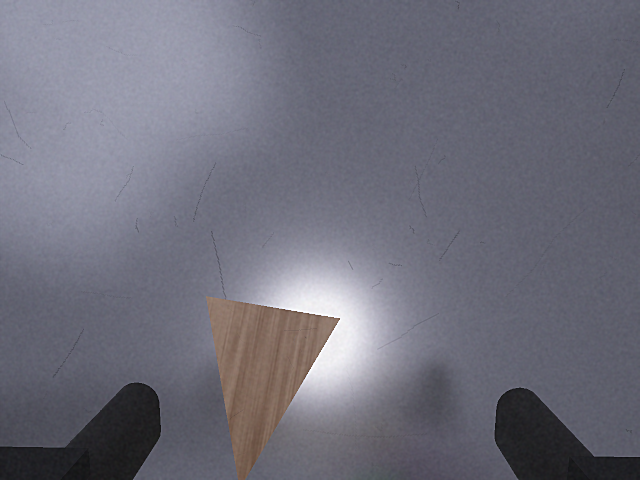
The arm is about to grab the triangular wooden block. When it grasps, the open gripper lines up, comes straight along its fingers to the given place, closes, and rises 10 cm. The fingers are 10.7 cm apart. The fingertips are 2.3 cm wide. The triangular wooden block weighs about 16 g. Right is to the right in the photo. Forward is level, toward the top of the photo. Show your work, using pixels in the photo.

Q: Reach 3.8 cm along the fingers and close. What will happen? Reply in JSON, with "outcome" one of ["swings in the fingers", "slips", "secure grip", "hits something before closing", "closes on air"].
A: Open fingertips: (198, 361) and (457, 365)
Their height above the table: 1.1 cm
Way in: clear.
The fingers overlap it by 0.7 cm from their tips.
They meet a corner or a slope.
That's too steep for friction to hold.
Answer: {"outcome": "slips"}
